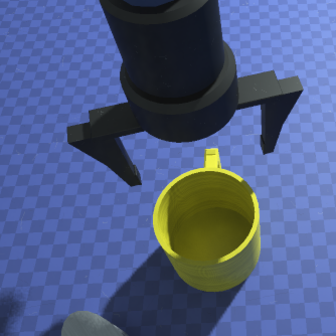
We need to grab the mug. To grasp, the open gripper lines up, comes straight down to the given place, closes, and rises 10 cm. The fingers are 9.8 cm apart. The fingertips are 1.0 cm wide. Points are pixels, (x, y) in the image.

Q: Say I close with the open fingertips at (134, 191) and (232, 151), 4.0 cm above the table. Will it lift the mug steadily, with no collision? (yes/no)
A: no
